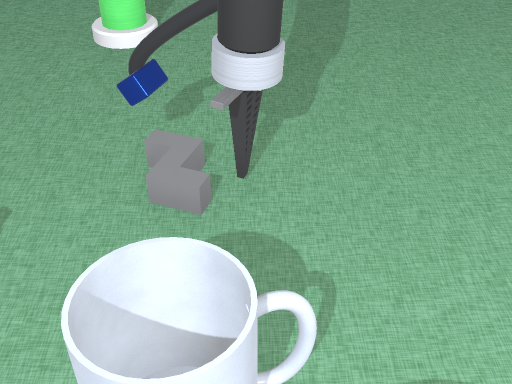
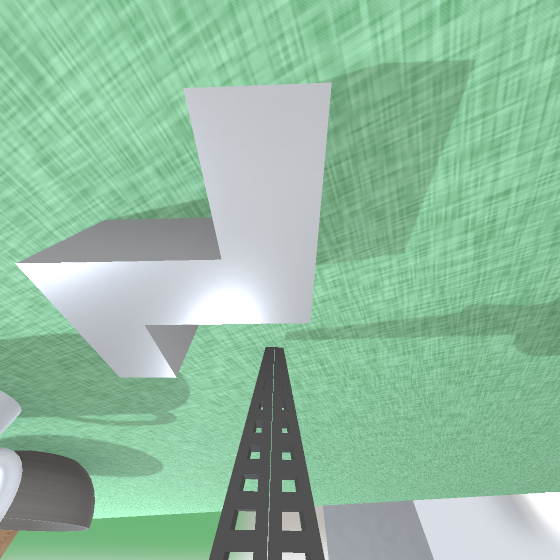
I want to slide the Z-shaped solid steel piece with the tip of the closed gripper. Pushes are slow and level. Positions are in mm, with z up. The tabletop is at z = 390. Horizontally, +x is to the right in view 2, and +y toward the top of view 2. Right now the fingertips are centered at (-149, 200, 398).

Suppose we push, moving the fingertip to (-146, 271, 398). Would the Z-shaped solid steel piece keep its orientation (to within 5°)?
No.

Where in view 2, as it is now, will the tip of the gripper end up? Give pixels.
(278, 207)

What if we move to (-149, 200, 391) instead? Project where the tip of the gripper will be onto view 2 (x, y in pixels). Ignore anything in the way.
(274, 340)

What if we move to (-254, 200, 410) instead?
(43, 373)
